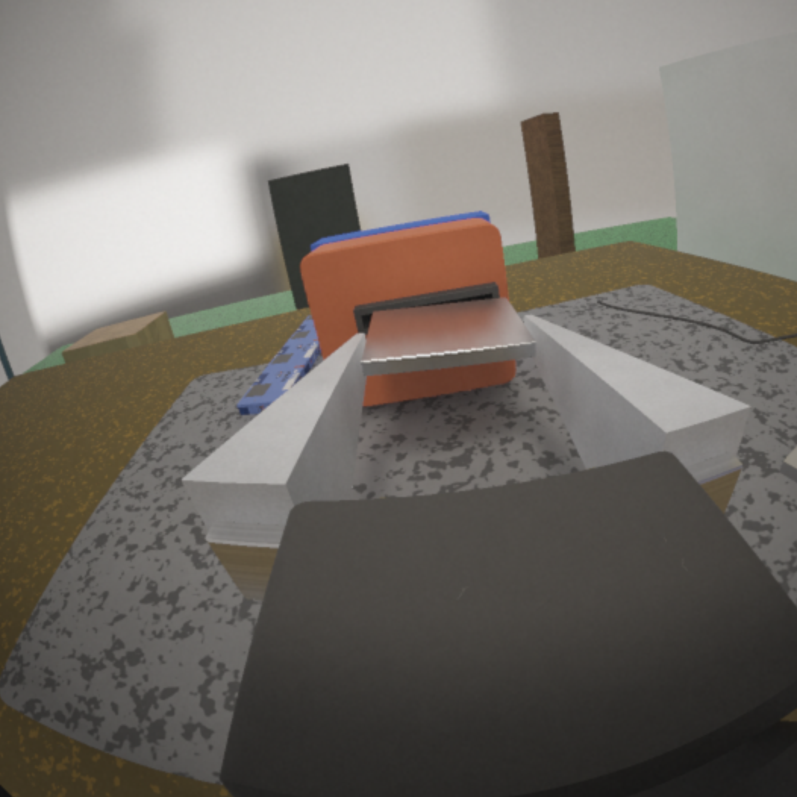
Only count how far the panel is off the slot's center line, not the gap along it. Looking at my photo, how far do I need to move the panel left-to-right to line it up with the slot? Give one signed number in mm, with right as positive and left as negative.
-6.7 mm

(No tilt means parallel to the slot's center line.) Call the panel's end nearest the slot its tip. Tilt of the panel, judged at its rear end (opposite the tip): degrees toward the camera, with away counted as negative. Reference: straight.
-2°

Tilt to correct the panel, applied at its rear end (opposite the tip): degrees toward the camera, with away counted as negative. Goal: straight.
2°

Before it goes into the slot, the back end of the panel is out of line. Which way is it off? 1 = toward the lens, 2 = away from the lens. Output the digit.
2

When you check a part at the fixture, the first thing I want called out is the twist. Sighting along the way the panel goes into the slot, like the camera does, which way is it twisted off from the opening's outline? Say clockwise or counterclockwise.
clockwise

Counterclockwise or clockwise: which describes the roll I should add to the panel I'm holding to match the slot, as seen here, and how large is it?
Counterclockwise, 4°.

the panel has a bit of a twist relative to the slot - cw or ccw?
cw
